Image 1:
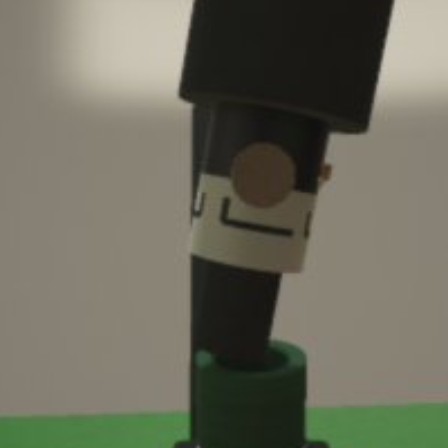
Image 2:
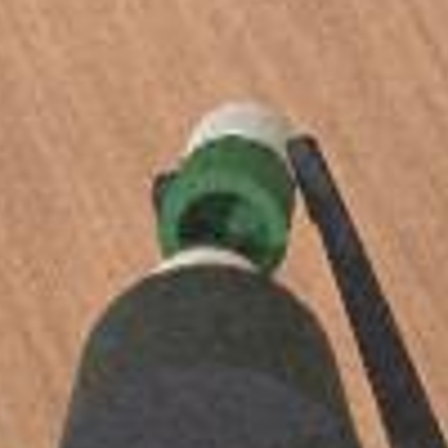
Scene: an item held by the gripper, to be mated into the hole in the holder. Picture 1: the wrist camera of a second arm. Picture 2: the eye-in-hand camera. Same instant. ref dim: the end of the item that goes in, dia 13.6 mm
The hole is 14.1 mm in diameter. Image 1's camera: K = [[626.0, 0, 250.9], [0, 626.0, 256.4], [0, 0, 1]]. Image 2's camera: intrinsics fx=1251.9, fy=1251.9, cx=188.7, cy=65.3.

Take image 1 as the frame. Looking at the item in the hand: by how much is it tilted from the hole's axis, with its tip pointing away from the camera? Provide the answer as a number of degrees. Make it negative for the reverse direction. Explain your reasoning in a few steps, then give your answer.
If it were straight, the item would be seen about 69° from end-on
It's seen about 75° from end-on
Its tail end leans 75 - 69 = 6° away from the camera, so its tip points towards the camera
So: -6
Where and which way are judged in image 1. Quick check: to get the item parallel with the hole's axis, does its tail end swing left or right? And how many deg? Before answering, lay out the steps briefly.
Tip at x=228, y=348
50 mm back along its center line: x=282, y=62
If it were straight, that would be at x=226, y=52
The difference has a component of 56.3 px right
At about 6.09 px/mm, that's 56.3 / 6.09 = 9.2 mm
Its tail end leans asin(9.2 / 50) = 11° that way, so its tip points left
So: left, 11°
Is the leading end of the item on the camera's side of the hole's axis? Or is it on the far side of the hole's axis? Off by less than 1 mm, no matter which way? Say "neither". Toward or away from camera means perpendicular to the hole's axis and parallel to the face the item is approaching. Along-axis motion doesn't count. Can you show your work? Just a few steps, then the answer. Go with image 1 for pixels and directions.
Image 1: tip at x=228, y=348, hole at x=251, y=356
Image 2: tip at x=206, y=281, hole at x=222, y=234
Let g be the gap along the axis, d the offset away from image 1's camera, and s the offset to the right in image 1
s ≈ -4.1 mm
In image 1 it looks 1.5 mm out along the axis: 0.93 g + 0.36 d + 0.01 s = 1.5
In image 2 it looks 7.6 mm out along the axis: 0.44 g - 0.73 d - 0.52 s = 7.6
Solving: g = 3.7 mm, d = -5.3 mm
So: camera's side
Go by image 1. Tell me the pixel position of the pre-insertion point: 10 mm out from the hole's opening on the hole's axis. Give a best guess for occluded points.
x=251, y=305
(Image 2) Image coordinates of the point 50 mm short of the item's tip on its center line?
x=208, y=420
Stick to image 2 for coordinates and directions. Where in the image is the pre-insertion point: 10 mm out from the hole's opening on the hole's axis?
x=213, y=263
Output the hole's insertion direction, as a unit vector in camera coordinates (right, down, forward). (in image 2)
[0.15, -0.30, 0.94]
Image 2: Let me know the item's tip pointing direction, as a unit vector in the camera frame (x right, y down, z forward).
[0.01, -0.15, 0.99]
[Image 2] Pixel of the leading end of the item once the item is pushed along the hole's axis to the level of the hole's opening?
x=209, y=270
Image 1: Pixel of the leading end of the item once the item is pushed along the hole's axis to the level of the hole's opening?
x=229, y=367
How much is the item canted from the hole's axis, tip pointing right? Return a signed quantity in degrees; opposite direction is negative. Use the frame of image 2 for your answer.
-6
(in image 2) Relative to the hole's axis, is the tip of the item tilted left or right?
left
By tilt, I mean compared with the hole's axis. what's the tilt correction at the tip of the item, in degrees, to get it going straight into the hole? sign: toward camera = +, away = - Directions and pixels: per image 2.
+11°
